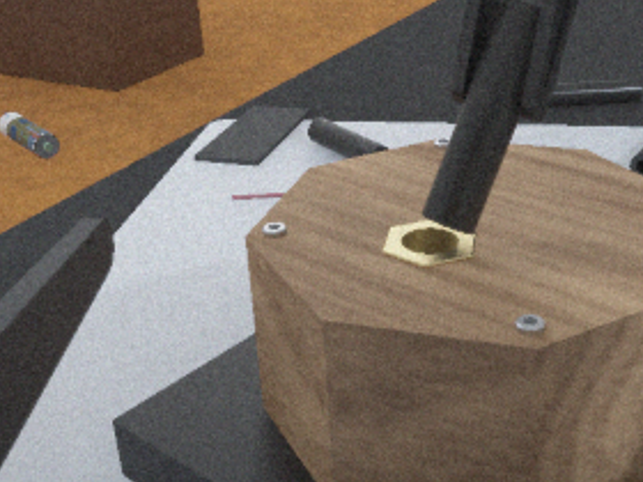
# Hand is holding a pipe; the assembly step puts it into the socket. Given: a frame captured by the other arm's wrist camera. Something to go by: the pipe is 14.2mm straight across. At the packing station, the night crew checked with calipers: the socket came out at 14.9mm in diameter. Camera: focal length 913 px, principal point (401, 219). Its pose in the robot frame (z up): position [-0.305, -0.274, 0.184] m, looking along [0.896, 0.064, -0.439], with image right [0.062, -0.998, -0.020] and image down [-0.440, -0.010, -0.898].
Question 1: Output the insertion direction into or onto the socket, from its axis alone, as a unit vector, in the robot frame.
[0.00, 0.00, -1.00]
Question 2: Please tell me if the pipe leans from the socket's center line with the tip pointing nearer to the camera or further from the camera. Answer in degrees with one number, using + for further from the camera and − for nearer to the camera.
-17
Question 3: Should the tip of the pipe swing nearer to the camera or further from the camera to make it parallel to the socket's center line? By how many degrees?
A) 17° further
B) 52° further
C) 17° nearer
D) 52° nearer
A
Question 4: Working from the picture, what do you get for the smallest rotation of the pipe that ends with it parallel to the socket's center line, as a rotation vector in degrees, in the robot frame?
[-21, -17, 0]
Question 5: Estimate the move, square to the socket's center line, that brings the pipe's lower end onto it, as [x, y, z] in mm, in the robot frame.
[2.3, 4.6, 0.0]
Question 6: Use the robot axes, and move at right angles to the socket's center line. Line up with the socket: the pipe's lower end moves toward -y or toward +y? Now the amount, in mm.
+y, 4.6 mm
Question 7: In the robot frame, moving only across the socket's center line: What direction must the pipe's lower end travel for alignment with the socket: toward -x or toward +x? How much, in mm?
+x, 2.3 mm
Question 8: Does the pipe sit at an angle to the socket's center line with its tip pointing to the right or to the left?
Left
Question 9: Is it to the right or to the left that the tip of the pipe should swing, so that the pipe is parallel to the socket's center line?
Right
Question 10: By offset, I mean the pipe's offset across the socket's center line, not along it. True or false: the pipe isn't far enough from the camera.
True
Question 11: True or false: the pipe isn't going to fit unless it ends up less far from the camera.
False
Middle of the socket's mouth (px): (429, 240)
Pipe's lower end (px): (447, 223)
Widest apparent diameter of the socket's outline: 58 px
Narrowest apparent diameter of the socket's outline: 27 px
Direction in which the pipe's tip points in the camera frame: [-0.35, 0.92, 0.16]
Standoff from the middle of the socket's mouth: 6.0 mm
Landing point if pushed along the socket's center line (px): (447, 244)
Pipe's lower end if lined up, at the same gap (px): (429, 219)
